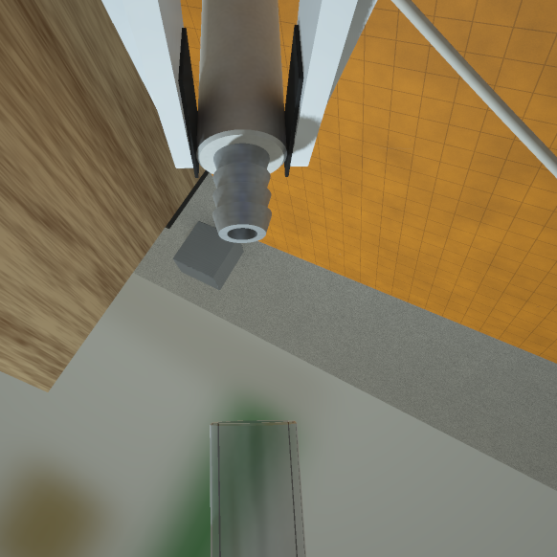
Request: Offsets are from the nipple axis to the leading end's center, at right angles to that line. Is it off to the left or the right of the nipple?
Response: right
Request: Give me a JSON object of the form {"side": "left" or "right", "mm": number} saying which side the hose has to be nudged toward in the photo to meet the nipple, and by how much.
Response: {"side": "left", "mm": 1.3}
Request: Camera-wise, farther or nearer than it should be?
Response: Farther
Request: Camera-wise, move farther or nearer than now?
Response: Nearer
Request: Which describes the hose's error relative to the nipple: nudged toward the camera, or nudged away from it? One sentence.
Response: It's nudged away from the camera.
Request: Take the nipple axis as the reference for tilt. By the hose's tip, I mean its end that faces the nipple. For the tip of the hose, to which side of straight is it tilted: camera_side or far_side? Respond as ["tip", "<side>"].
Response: ["tip", "camera_side"]
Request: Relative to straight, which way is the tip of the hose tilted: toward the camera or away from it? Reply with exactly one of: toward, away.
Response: toward
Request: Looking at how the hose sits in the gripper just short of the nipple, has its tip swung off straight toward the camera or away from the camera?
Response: Its tip has swung 4° toward the camera.
